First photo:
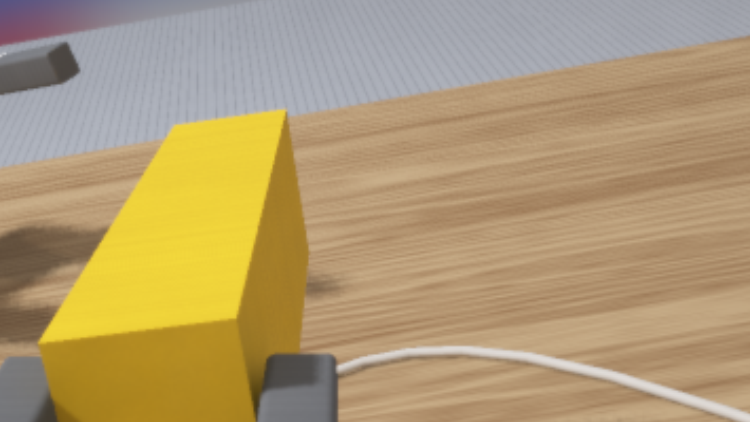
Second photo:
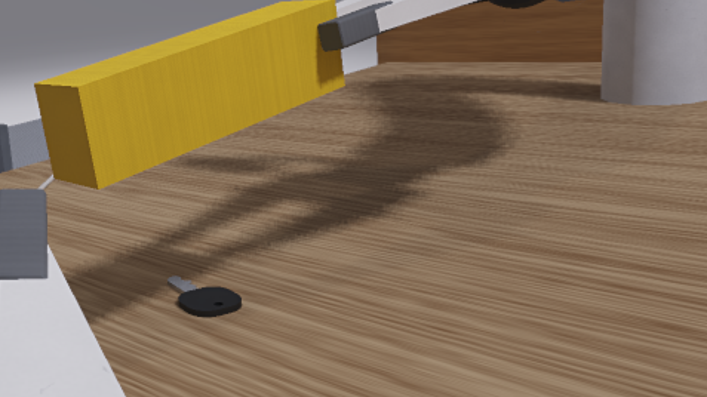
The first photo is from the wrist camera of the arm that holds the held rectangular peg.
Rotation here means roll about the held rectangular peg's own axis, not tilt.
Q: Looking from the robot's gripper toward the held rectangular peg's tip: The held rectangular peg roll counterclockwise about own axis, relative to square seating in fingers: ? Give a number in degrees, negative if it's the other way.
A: 7
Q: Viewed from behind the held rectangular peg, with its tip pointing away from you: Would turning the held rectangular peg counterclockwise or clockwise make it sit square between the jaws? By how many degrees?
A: 7° clockwise
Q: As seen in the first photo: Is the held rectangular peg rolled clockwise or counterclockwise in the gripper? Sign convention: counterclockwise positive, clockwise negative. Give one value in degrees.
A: 7
